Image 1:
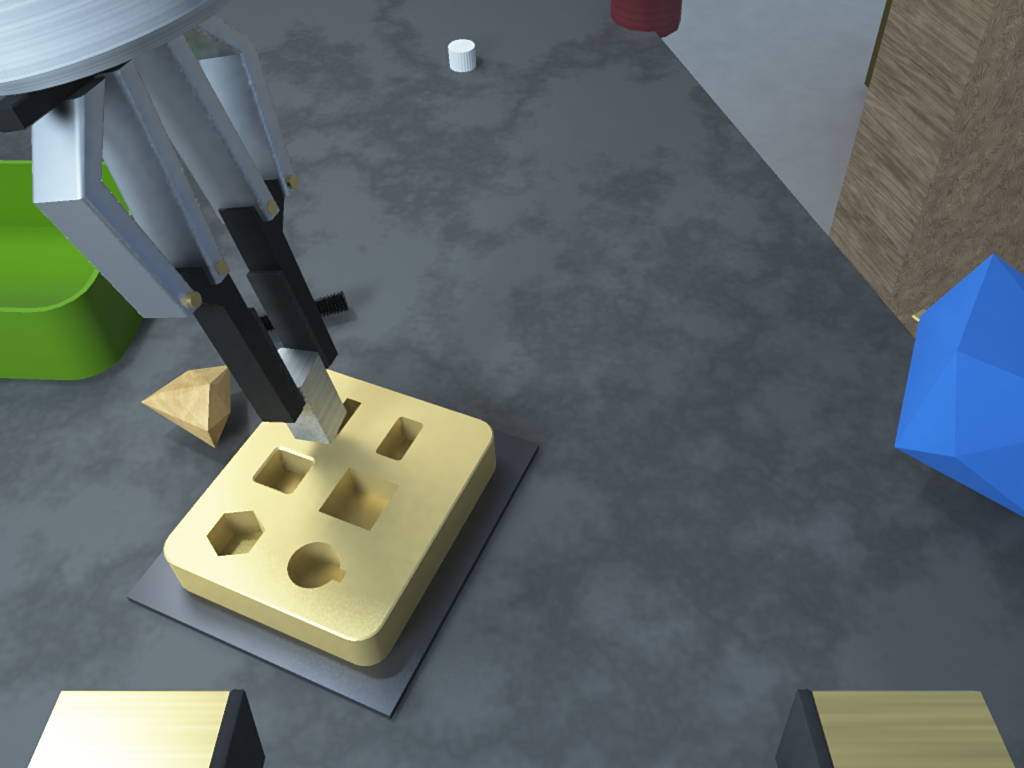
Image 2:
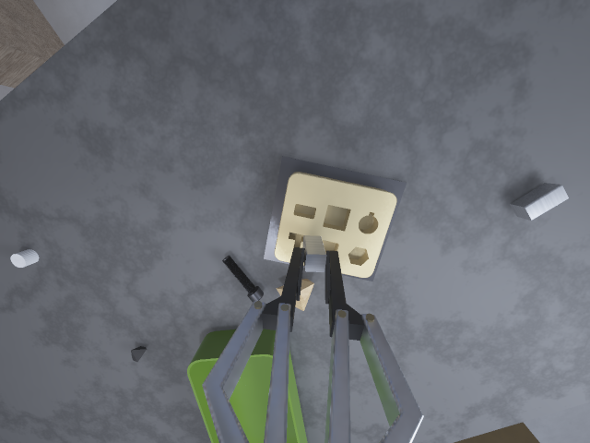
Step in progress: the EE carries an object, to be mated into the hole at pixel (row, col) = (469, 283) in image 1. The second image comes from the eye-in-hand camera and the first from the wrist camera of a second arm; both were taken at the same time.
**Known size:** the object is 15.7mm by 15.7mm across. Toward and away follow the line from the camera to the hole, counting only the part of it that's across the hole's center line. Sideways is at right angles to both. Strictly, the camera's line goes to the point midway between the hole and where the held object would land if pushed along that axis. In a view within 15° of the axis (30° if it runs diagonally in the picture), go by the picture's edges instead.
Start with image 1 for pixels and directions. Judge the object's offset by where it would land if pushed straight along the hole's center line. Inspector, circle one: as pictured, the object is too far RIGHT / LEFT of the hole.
Right
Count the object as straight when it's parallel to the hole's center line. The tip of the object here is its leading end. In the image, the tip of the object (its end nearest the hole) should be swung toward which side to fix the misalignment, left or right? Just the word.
left
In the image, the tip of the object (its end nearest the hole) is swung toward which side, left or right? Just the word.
right
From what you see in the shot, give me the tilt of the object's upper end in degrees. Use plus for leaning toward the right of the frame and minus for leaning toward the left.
-7.6°
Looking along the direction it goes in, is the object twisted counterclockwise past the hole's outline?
Yes.
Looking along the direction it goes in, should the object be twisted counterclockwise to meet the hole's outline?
No.
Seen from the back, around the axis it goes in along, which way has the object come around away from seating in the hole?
Counterclockwise
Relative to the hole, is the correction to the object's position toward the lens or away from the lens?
Toward the lens
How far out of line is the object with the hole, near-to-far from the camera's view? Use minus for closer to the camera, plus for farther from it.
+7.3 mm
